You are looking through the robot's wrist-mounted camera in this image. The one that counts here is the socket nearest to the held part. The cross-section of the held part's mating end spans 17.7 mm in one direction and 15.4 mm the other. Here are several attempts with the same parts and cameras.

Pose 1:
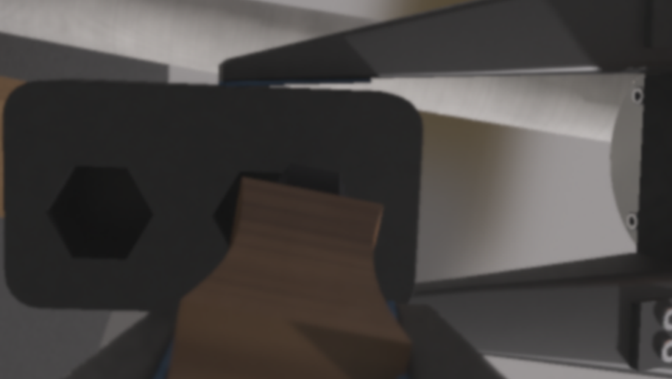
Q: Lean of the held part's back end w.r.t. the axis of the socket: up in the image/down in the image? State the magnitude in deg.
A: Down, 4.8°
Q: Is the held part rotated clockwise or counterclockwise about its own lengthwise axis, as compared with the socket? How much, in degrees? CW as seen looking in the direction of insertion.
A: Clockwise, 9.0°
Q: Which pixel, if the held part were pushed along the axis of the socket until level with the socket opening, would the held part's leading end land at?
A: [306, 199]

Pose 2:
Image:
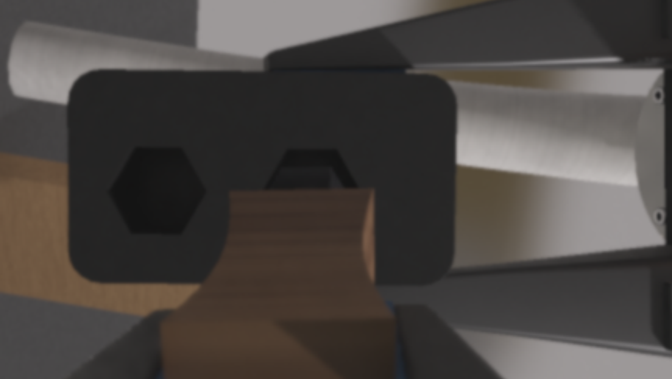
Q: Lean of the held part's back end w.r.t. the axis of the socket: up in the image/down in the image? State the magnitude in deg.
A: Down, 10.0°
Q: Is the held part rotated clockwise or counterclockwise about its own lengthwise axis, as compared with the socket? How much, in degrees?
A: Counterclockwise, 2.1°
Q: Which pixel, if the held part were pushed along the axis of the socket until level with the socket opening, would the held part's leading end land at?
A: [308, 200]

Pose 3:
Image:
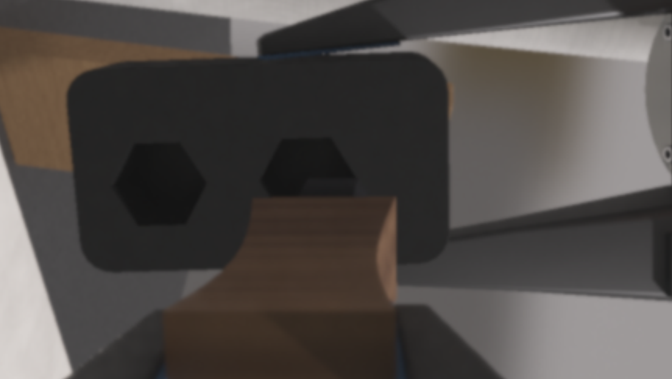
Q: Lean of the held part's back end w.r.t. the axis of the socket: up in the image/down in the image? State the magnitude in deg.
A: Up, 1.3°
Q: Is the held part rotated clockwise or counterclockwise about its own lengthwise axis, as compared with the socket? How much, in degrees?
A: Clockwise, 0.8°
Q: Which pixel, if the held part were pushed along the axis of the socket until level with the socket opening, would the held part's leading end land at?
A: [337, 187]
